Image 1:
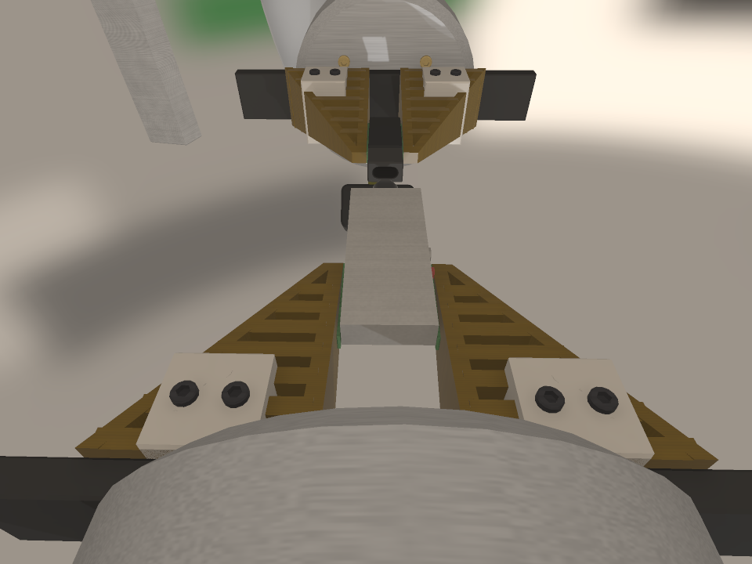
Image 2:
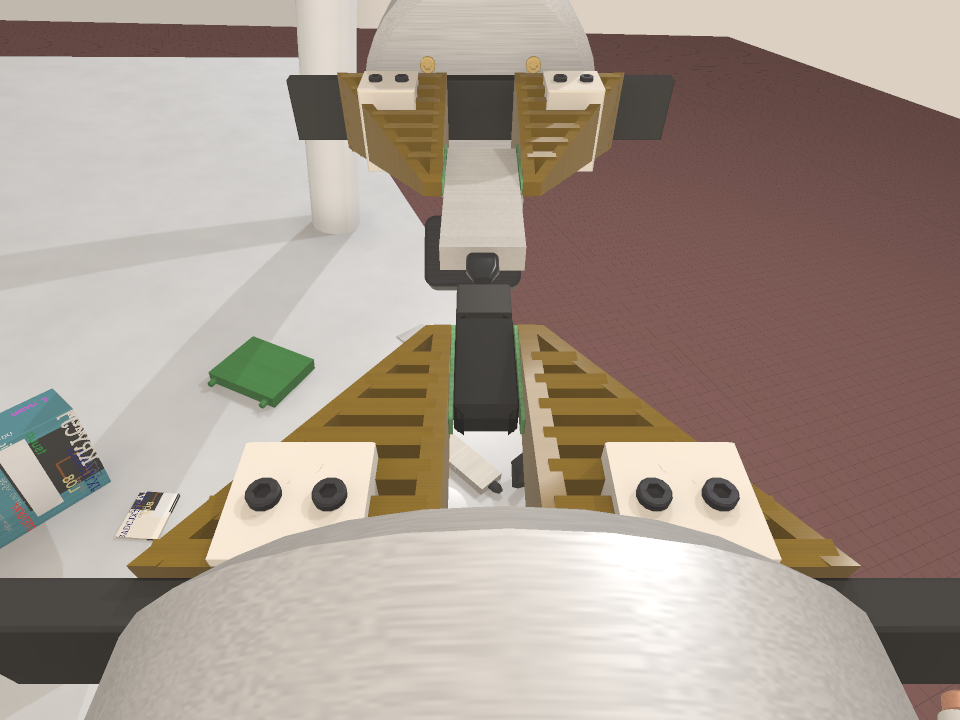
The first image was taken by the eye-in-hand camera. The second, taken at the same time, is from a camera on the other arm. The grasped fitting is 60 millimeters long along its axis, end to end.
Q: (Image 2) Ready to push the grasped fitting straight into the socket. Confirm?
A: Yes. It's lined up and straight, so guide it straight in.
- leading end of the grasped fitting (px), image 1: [385, 182]
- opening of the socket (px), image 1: [385, 172]
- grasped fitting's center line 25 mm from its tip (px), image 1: [386, 232]
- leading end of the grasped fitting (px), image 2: [482, 280]
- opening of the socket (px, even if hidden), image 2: [483, 296]
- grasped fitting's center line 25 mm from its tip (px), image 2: [482, 220]
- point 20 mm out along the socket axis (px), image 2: [482, 244]
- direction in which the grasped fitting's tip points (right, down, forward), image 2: [-0.01, 0.70, -0.71]
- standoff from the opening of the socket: 5 mm
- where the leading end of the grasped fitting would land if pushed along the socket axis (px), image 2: [483, 296]
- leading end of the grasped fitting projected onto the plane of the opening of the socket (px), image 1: [385, 172]
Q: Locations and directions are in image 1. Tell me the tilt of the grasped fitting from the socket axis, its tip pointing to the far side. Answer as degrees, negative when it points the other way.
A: 0
